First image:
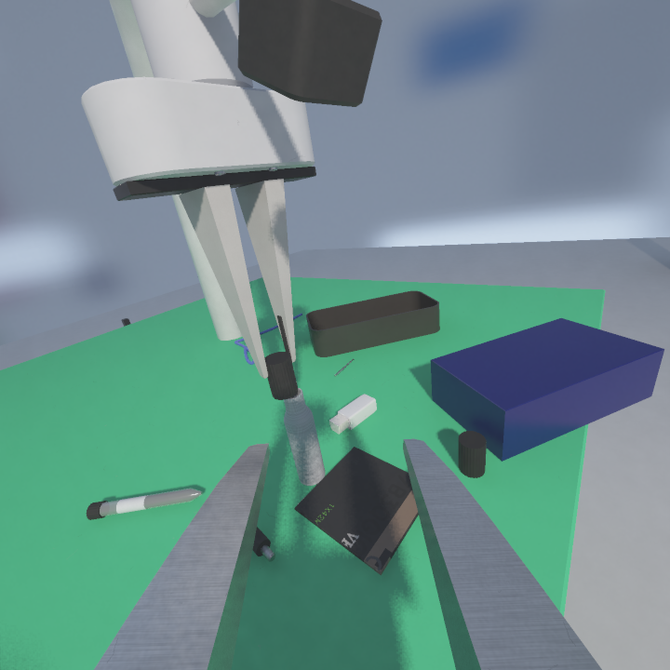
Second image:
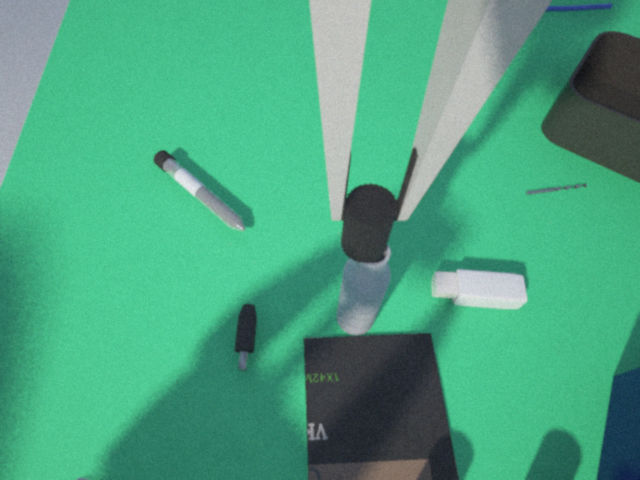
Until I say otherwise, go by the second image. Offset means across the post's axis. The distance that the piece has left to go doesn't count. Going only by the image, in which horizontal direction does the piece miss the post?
Leftward
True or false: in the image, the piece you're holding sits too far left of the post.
True
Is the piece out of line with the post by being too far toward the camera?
No
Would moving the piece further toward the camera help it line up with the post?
Yes
